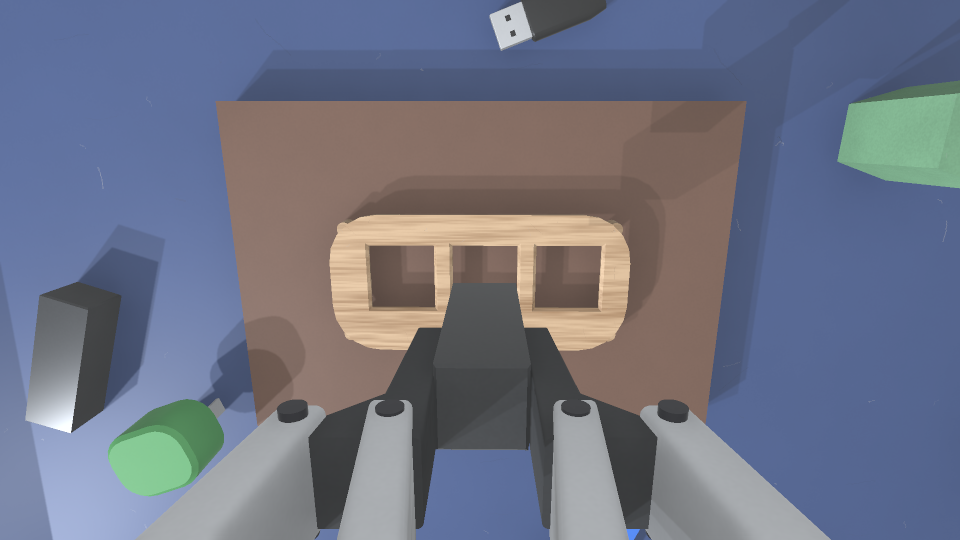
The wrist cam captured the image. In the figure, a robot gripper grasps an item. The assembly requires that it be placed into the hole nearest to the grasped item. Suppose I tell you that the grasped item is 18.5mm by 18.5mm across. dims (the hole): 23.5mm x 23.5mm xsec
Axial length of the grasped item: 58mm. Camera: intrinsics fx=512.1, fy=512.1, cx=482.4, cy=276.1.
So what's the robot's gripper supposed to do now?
It's lined up and straight, so push it straight in.
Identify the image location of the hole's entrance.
x=485, y=277
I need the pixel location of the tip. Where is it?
x=484, y=311
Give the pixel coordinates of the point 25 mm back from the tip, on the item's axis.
x=483, y=344
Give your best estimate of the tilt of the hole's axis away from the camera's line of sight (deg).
15
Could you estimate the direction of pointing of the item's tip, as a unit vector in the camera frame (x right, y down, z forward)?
[0.01, -0.26, 0.97]
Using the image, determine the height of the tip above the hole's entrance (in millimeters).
34.1
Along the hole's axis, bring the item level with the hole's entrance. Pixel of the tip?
x=485, y=281
